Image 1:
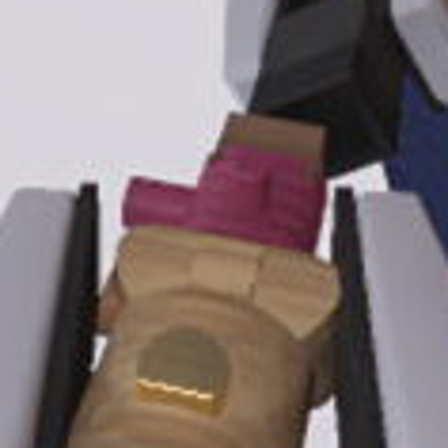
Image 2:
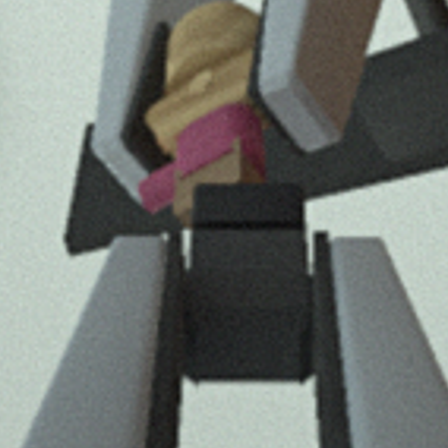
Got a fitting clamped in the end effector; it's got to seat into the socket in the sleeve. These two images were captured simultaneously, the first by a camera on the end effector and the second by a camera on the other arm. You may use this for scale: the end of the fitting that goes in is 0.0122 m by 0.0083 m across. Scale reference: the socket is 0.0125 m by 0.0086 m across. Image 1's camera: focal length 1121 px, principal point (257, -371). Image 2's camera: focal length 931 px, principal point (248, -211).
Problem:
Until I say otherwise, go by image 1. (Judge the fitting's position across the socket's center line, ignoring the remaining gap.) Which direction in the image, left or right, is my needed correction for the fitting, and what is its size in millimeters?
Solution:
Right, 5.1 mm
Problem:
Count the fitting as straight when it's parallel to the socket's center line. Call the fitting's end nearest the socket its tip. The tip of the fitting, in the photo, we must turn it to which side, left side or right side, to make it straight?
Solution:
left
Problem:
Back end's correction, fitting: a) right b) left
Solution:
a
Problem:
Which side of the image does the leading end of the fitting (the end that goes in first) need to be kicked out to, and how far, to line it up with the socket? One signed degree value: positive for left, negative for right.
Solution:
2°
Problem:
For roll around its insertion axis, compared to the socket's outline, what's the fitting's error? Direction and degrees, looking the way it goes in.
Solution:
Clockwise 32°
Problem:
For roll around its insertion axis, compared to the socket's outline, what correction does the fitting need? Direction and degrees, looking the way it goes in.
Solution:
Counterclockwise 32°
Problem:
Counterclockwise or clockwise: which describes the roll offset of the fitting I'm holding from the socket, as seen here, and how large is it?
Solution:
Clockwise, 32°.
